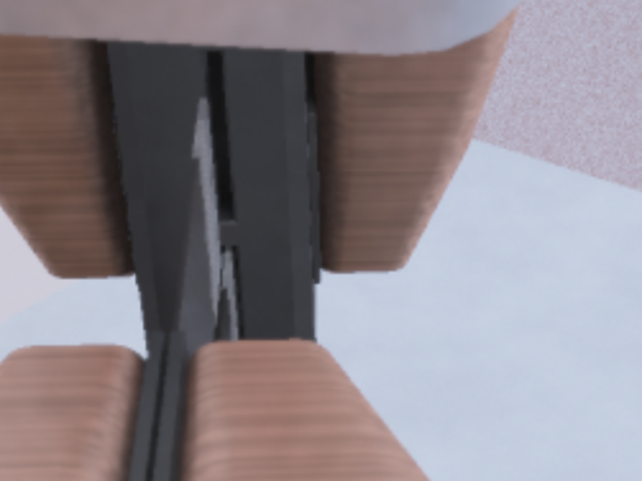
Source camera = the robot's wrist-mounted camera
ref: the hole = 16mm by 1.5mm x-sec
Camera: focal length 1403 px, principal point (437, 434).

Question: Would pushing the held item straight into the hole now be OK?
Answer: Yes. It's lined up and straight, so slide it straight in.

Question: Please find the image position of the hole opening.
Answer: (219, 141)

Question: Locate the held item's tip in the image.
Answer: (210, 183)

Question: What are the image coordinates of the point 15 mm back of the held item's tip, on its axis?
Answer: (201, 280)

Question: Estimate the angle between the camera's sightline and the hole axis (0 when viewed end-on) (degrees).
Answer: 27

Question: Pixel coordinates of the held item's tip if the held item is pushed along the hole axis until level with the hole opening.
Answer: (214, 142)

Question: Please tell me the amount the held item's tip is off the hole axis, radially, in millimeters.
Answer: 0

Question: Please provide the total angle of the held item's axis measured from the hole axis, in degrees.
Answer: 0
